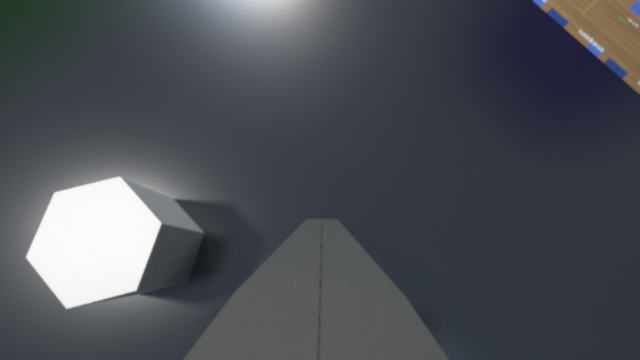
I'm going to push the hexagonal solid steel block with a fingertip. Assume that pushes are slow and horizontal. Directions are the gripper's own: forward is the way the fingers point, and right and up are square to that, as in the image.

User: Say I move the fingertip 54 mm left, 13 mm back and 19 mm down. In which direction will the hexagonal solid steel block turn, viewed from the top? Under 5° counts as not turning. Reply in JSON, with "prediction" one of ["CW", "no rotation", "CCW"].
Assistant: {"prediction": "CW"}

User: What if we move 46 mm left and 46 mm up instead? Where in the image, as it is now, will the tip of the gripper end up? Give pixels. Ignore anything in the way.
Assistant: [180, 91]

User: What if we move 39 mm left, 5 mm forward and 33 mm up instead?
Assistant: [209, 129]

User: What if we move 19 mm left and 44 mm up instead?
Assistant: [264, 99]

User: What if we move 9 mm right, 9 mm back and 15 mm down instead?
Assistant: [344, 274]
